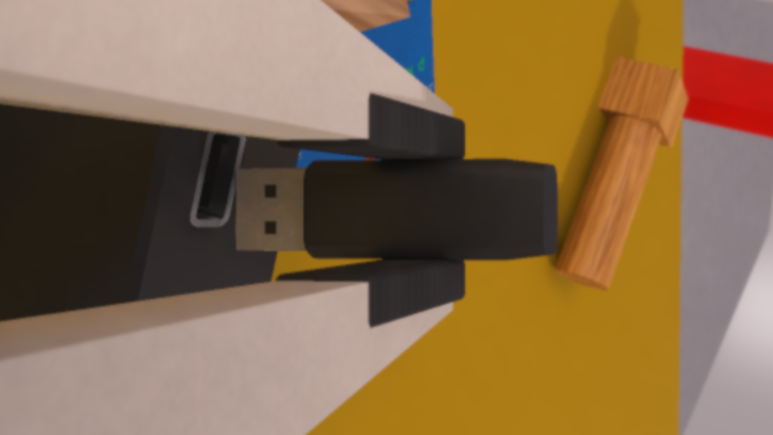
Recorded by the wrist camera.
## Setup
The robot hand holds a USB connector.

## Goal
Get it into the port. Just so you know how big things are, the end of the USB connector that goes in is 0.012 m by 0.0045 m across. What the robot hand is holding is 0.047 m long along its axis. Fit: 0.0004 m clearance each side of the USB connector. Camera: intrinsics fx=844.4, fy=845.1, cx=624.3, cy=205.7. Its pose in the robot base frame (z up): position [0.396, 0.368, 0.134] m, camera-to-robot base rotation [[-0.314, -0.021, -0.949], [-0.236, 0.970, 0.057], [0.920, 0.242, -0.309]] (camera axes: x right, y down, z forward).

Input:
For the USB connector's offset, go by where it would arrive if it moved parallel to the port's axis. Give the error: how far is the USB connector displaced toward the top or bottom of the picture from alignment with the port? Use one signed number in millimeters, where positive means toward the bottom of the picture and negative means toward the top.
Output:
+3 mm
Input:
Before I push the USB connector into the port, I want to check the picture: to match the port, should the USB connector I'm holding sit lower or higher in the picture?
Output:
higher
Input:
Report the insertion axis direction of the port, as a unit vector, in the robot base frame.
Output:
[0.00, 0.00, -1.00]
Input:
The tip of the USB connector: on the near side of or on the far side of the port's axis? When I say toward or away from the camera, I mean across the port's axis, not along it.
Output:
Far side
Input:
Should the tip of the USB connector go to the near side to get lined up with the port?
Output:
Yes
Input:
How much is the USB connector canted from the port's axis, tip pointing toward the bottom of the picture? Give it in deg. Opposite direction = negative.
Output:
16
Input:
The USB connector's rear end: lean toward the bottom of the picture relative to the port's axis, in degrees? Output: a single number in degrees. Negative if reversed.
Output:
-16
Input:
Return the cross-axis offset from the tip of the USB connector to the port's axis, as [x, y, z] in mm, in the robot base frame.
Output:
[3.0, -4.0, 0.0]
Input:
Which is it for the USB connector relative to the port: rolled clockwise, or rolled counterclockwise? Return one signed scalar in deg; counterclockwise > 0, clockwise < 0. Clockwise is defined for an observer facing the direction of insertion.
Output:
0
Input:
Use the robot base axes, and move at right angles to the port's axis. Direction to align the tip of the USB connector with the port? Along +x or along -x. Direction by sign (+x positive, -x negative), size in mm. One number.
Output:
3
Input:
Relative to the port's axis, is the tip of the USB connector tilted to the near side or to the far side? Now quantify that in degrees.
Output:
Near side, 7 deg
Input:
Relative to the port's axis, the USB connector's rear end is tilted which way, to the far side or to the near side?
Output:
Far side
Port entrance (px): (218, 177)
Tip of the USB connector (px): (243, 209)
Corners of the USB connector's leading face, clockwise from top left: (234, 168), (252, 169), (252, 249), (234, 250)
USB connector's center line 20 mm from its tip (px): (370, 209)
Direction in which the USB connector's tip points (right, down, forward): [-0.99, 0.00, 0.15]
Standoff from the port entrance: 3 mm
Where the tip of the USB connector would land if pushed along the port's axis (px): (227, 204)
